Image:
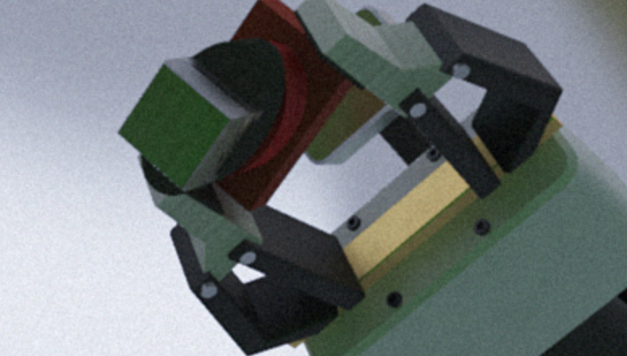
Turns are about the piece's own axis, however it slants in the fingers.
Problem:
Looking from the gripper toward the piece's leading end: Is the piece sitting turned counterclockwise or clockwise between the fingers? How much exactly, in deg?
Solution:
Clockwise, 11°

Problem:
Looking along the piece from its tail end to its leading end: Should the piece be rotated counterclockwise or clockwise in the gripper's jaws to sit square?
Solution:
Counterclockwise

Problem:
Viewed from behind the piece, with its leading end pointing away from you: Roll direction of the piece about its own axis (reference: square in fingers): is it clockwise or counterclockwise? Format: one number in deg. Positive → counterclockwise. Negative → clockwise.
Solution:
-11

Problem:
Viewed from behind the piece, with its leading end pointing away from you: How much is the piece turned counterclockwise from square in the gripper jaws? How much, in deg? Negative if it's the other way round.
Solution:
-11
